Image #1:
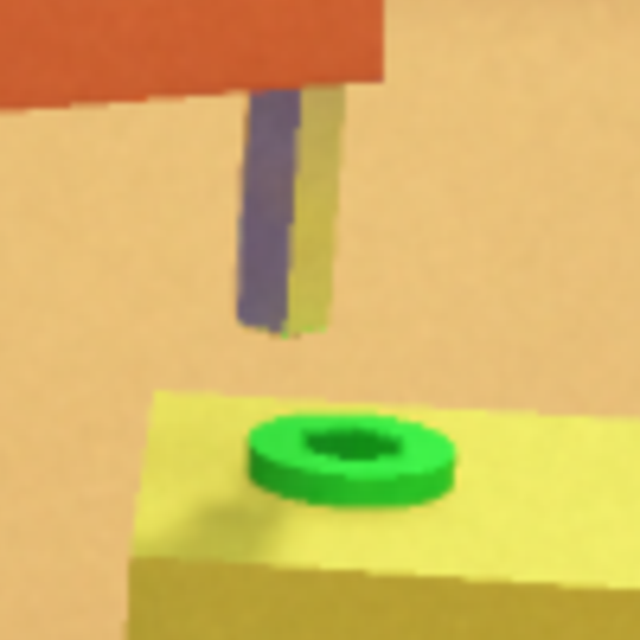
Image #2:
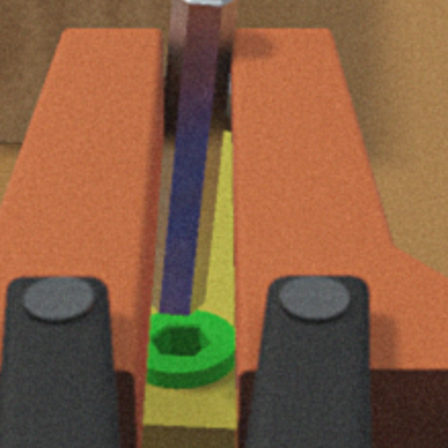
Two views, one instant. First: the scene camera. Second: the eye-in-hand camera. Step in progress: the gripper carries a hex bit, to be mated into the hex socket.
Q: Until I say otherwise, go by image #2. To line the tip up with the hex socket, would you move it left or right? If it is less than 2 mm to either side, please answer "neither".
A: neither
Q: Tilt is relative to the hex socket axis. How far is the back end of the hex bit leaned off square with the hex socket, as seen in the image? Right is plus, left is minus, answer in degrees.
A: 7°
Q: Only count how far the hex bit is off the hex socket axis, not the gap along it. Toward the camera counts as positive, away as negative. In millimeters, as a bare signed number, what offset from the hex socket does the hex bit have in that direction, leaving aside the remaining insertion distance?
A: 4.6
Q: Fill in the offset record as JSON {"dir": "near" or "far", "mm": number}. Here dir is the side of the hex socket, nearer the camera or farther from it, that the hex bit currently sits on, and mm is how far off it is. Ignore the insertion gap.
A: {"dir": "near", "mm": 4.6}
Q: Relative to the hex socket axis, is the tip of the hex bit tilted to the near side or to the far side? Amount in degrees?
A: Far side, 1°
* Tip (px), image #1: (280, 319)
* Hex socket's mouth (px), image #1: (351, 443)
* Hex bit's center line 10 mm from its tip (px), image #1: (291, 163)
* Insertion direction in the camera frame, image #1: [0.00, 0.95, 0.31]
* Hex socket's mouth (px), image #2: (181, 339)
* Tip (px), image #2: (174, 302)
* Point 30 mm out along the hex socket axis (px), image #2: (172, 85)
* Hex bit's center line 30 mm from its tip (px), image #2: (201, 34)
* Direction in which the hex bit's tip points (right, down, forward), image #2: [-0.10, 0.93, 0.36]
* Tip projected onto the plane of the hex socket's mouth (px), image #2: (176, 364)
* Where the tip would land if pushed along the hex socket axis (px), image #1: (273, 439)
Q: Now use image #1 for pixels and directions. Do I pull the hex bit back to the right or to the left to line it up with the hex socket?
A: right
